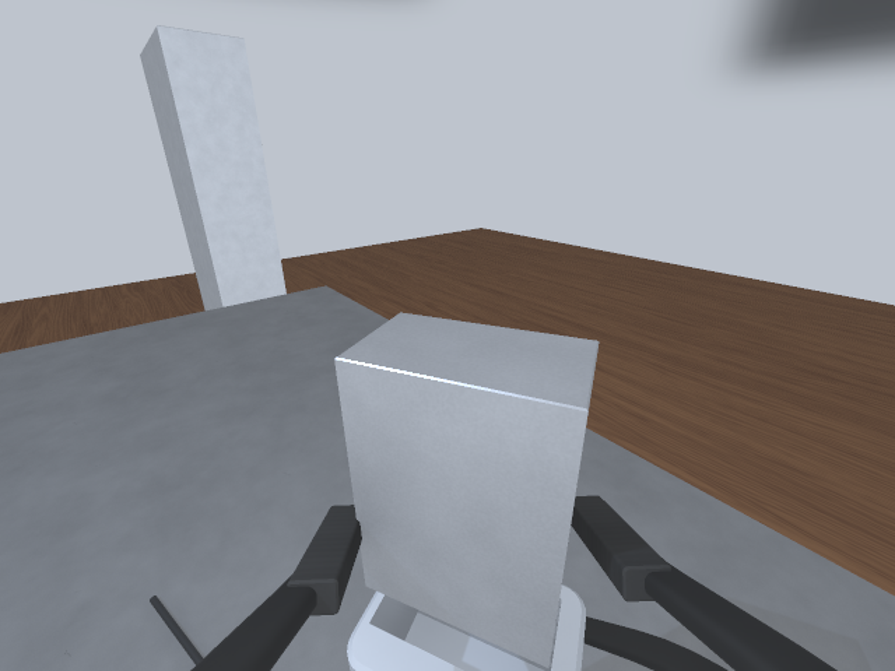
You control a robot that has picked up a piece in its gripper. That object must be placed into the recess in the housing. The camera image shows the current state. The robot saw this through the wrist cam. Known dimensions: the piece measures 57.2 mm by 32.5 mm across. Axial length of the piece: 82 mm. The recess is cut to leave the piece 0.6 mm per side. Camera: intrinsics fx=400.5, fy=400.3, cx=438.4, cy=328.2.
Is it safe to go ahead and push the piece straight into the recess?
Yes. It's lined up and straight, so push it straight in.

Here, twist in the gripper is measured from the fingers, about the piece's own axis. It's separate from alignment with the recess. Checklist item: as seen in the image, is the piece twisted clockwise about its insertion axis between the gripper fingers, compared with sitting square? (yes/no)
Yes

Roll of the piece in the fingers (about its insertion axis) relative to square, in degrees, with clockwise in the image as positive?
25°

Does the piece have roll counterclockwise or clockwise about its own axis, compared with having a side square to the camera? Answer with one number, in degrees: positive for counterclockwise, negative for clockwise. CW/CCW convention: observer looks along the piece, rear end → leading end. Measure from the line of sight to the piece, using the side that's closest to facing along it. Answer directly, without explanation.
-19

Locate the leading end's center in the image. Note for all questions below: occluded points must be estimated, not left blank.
[467, 575]

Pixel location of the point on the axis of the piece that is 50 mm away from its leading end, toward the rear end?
[469, 453]

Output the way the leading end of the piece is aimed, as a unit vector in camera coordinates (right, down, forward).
[0.02, 0.92, 0.40]

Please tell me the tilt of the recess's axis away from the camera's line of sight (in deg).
31°

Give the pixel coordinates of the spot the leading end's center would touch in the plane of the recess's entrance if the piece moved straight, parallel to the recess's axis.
[466, 610]
